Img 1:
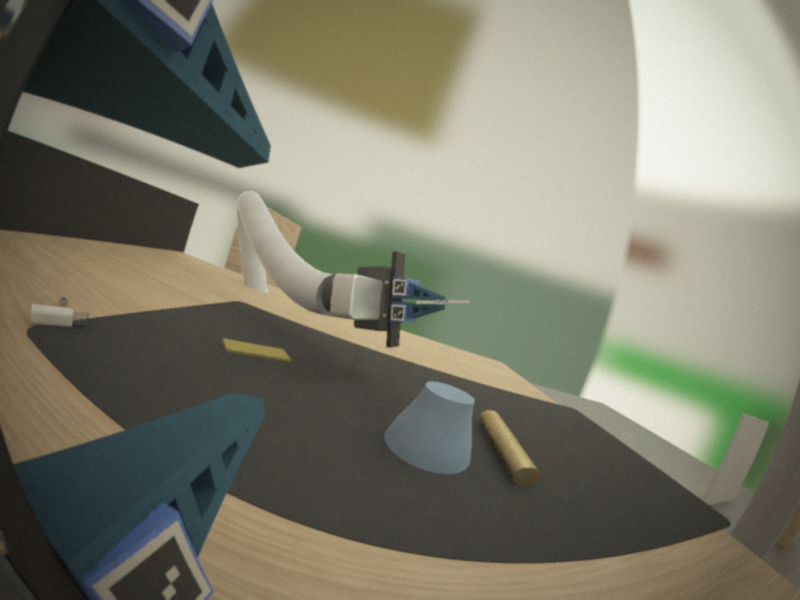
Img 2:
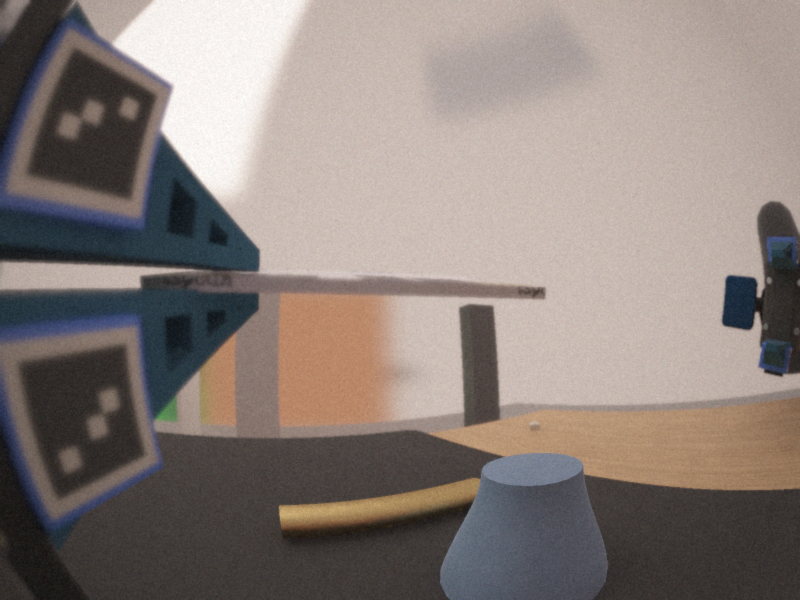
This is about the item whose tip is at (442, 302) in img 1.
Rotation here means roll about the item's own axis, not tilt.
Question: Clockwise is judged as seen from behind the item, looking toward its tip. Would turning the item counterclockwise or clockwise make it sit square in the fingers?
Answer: counterclockwise
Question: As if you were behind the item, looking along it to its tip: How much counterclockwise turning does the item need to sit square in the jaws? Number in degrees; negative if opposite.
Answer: 4
